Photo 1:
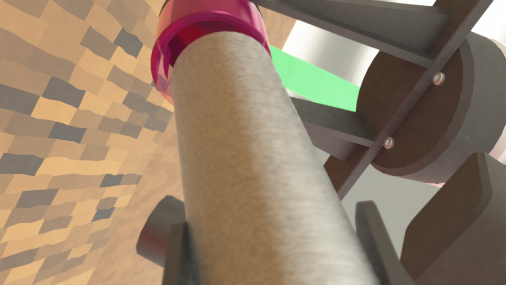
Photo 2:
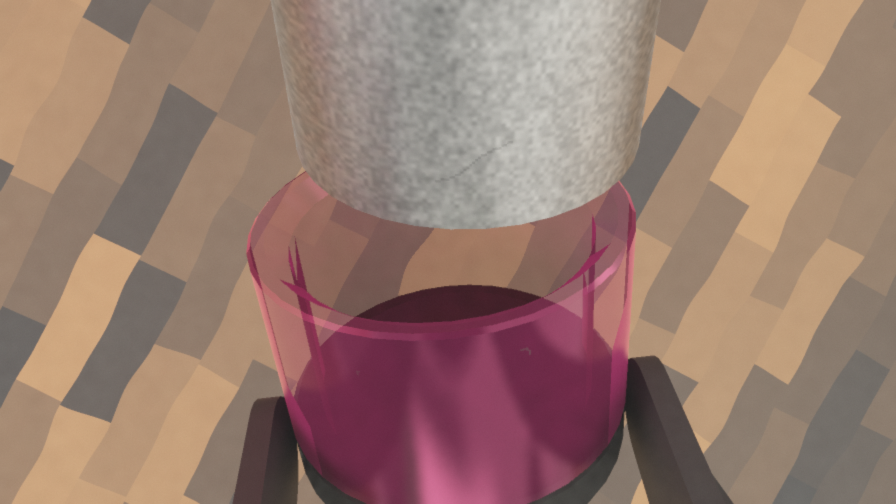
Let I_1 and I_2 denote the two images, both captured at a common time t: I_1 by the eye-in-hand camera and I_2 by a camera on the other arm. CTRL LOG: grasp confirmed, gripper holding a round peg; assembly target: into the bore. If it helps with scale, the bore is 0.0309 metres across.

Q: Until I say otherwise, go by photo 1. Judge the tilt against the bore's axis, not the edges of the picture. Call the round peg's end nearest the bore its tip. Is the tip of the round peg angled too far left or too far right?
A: Too far left
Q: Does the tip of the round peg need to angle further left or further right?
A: Further right
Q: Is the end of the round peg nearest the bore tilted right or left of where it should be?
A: left
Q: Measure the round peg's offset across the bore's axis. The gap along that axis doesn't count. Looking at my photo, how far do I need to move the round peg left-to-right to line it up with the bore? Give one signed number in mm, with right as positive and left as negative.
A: -3 mm
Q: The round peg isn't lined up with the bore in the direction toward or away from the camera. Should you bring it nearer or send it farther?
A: Farther
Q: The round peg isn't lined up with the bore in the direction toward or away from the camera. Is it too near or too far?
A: Too near
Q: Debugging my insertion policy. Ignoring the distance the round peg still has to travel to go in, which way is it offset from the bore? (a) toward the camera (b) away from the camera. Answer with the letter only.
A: a
